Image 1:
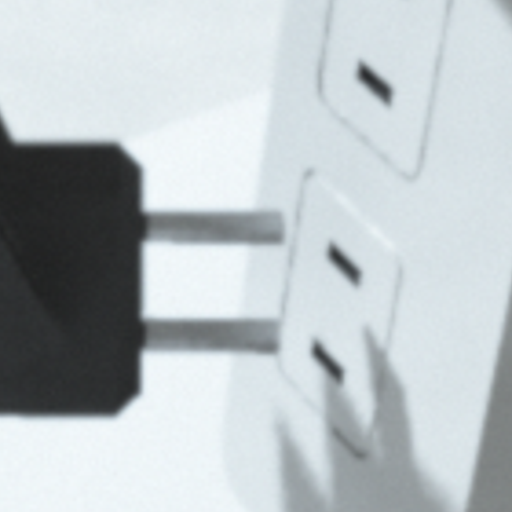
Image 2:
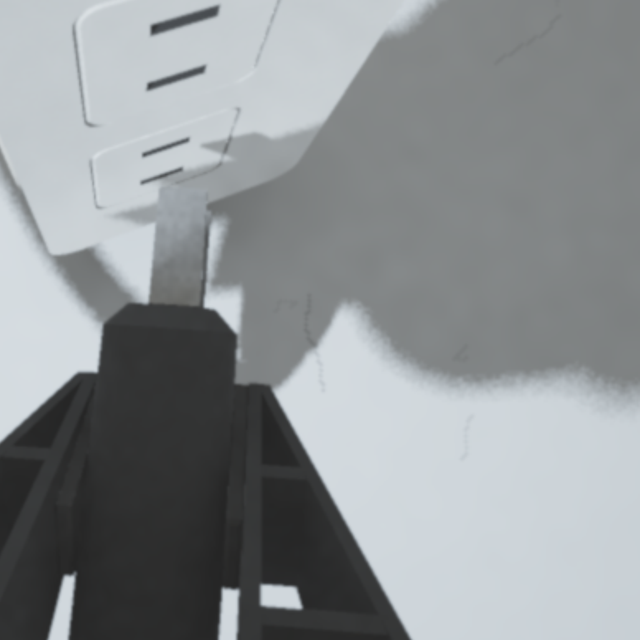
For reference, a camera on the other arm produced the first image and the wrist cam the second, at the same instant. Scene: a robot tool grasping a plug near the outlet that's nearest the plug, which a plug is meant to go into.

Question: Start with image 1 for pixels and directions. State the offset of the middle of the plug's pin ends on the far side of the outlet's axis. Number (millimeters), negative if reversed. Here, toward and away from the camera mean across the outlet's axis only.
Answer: -3.3
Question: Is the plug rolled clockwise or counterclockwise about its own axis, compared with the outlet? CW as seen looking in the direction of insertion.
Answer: Counterclockwise
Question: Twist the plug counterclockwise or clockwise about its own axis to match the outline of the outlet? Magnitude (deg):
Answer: Clockwise, 9°
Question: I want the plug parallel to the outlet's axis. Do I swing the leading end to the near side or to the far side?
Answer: Far side
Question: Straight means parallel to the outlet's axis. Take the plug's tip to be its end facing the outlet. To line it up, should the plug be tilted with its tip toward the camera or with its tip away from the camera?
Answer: Tilt it 24° with its tip away from the camera.
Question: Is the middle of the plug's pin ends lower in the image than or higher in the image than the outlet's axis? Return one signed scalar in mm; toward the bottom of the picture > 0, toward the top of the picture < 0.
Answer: -4.4
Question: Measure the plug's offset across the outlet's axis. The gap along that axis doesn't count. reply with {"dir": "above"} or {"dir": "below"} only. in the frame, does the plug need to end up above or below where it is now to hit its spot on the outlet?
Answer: {"dir": "below"}
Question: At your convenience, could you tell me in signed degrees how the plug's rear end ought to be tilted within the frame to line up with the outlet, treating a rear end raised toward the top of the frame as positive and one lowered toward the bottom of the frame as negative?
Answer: -10°
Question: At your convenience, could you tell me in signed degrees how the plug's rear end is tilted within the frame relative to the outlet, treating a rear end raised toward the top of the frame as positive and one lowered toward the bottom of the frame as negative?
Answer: +10°
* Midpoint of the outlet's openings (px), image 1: [335, 314]
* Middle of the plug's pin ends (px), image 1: [282, 282]
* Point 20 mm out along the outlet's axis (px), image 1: [175, 341]
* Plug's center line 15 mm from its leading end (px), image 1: [144, 281]
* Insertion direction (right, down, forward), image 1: [0.89, -0.14, 0.44]
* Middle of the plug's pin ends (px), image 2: [187, 198]
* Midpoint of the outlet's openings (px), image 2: [163, 162]
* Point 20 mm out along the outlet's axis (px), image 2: [214, 289]
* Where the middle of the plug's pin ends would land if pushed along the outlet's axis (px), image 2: [167, 149]
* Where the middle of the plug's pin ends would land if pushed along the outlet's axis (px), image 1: [343, 272]
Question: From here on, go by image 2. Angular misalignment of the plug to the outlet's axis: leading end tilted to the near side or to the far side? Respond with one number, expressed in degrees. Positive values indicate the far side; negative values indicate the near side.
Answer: -1
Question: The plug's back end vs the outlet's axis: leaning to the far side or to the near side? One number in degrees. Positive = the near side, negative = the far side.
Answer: -1
